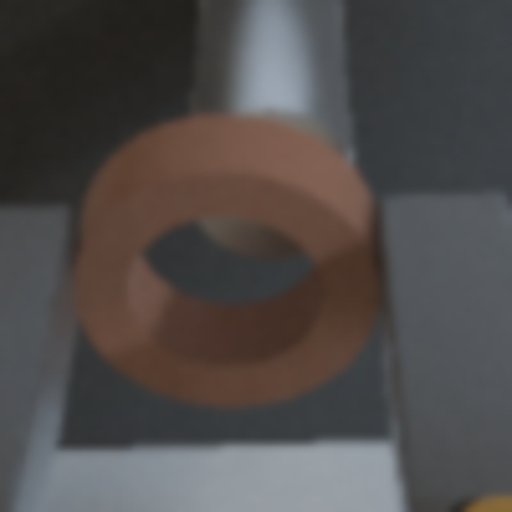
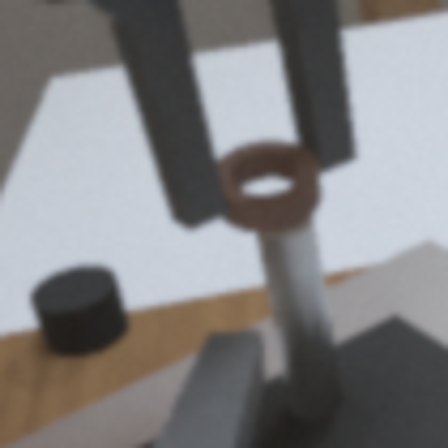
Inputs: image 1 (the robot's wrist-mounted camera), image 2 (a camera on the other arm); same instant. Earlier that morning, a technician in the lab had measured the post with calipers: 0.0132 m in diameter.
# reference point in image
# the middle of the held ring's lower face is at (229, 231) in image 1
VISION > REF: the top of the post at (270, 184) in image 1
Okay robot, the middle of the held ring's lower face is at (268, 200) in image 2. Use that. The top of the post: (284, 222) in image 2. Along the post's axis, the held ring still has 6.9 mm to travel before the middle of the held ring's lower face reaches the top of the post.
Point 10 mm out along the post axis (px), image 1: (269, 242)
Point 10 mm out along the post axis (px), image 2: (276, 180)
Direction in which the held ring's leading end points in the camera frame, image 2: [0.06, 0.73, 0.68]
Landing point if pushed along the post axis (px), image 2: (273, 228)
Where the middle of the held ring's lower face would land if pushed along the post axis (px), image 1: (230, 192)

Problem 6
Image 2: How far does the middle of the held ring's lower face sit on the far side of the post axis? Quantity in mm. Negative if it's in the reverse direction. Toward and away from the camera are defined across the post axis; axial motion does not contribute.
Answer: -1.9

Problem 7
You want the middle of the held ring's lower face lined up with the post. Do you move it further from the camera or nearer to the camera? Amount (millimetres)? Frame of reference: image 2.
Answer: 1.9 mm further

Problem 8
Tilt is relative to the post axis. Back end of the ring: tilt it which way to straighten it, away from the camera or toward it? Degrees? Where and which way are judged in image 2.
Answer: Away from the camera, 12°

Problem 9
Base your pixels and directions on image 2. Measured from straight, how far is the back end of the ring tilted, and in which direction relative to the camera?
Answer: 12°, toward the camera

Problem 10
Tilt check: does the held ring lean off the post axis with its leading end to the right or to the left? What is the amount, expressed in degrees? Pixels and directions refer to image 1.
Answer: 1° right
